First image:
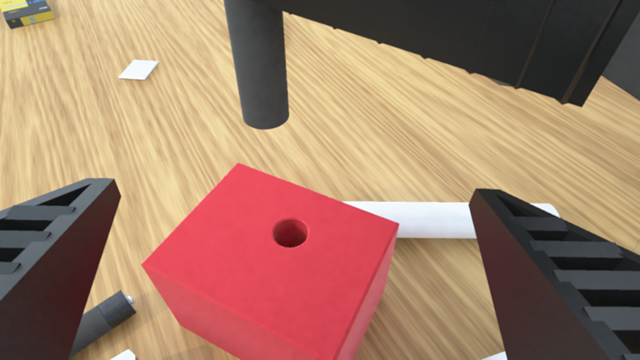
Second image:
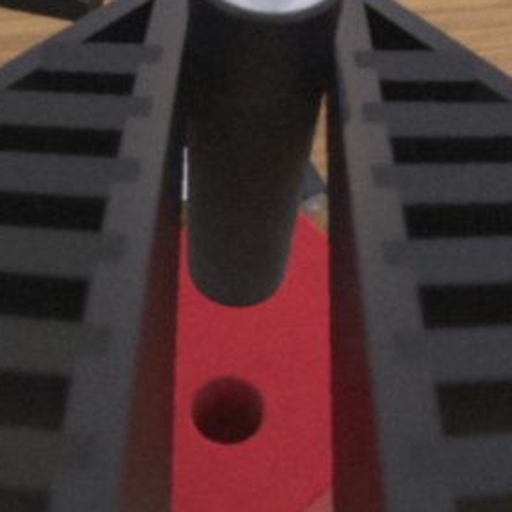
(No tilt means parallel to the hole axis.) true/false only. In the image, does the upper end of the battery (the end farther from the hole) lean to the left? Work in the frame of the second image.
false
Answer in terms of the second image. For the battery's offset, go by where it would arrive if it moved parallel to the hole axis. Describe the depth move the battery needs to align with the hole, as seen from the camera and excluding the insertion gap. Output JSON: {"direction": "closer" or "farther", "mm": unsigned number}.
{"direction": "closer", "mm": 2.5}
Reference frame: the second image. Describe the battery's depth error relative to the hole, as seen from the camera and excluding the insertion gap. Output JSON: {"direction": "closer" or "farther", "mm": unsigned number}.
{"direction": "farther", "mm": 2.5}
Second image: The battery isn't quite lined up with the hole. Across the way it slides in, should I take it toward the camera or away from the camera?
toward
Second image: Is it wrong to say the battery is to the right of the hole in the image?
No
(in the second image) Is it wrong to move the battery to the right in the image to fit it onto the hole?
Yes
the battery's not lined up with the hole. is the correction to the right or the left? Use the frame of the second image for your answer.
to the left
